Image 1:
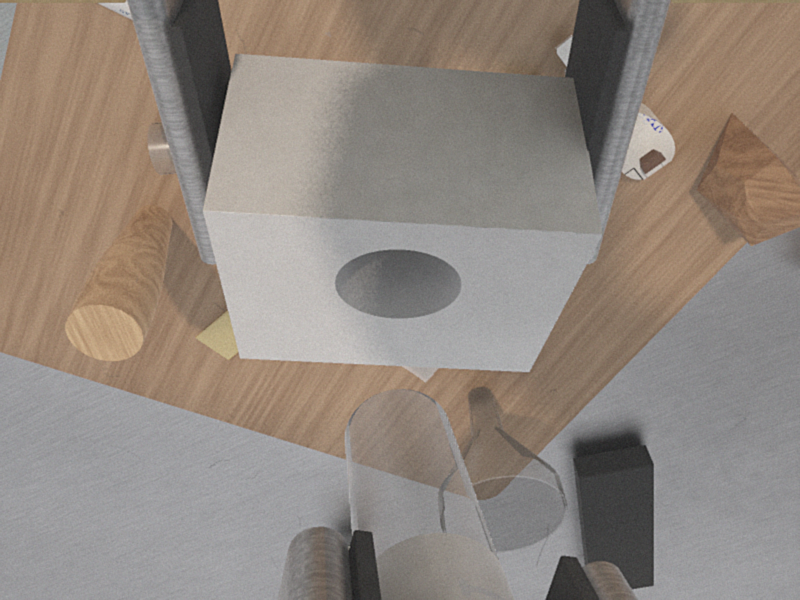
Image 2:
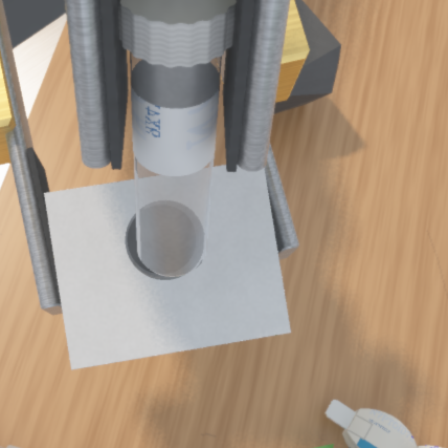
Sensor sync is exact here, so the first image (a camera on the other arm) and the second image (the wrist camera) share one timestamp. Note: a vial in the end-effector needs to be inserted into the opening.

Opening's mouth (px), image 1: (398, 286)
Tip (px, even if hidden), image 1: (396, 431)
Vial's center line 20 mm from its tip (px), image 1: (427, 572)
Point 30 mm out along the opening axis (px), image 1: (392, 574)
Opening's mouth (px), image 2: (165, 240)
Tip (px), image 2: (171, 251)
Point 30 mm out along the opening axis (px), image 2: (172, 241)
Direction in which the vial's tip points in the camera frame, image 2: [-0.02, 0.65, 0.76]
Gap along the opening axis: 16.2 mm
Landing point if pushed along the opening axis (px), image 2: (168, 249)
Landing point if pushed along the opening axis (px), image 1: (399, 294)
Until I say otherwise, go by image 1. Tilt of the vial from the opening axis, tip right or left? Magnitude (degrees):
Left, 7°
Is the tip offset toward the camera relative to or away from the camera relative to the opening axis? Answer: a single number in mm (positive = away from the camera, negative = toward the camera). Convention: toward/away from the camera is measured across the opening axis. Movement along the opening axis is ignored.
1.7
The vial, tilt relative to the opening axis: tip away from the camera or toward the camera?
Away
